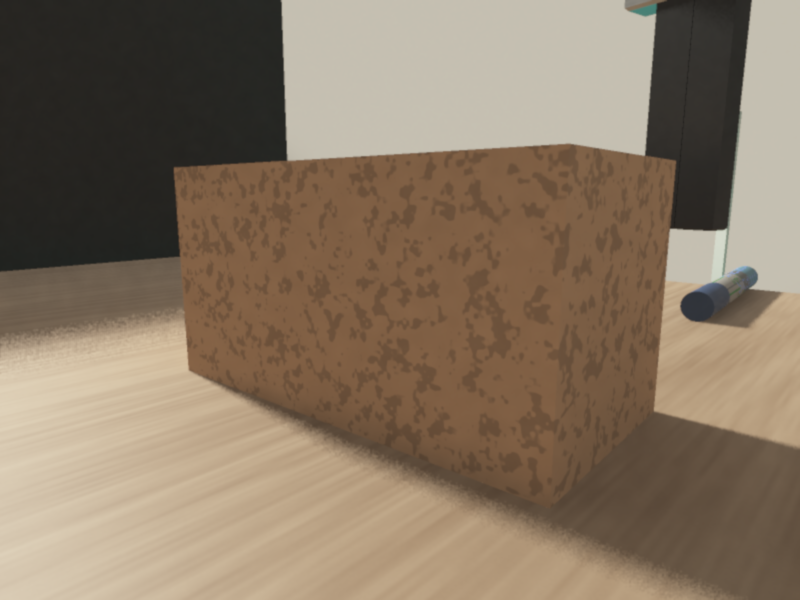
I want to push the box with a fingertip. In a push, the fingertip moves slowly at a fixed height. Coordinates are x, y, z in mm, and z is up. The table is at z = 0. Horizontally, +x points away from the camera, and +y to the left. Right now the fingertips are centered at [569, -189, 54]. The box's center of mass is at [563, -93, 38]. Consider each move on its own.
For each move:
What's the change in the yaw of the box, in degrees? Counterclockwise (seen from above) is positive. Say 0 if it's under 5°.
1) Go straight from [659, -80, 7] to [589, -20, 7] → 39
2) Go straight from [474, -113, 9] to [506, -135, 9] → 15
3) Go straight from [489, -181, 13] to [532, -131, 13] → 0
